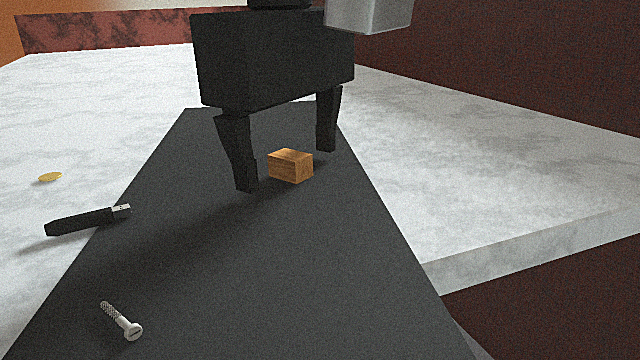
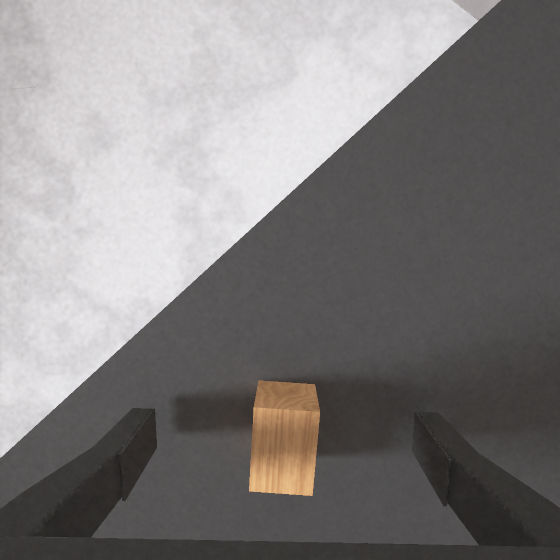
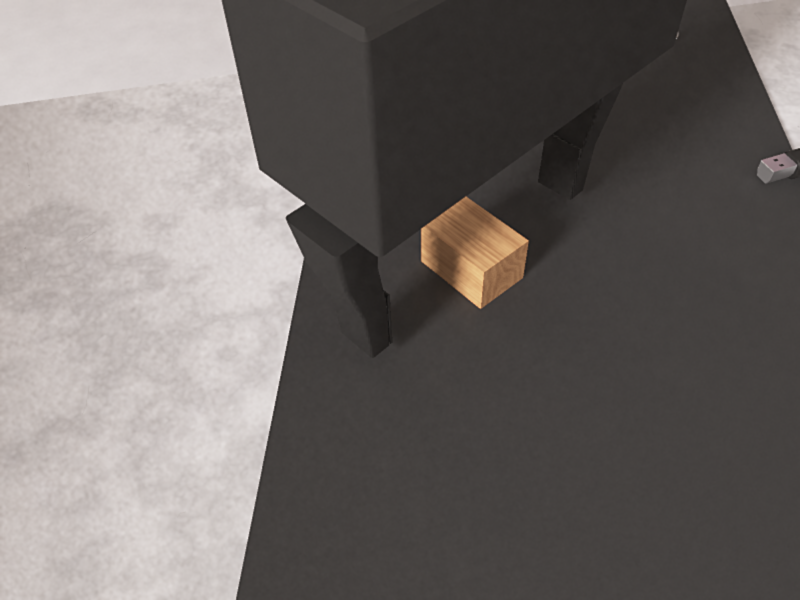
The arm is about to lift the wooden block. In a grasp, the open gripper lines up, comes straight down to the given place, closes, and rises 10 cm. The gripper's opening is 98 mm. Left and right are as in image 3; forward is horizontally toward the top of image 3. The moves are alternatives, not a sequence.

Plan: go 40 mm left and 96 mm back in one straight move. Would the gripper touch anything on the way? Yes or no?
Yes

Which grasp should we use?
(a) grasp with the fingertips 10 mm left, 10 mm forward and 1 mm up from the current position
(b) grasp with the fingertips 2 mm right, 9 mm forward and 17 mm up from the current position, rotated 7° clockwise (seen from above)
(a)

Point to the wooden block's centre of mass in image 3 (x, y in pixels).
(473, 251)
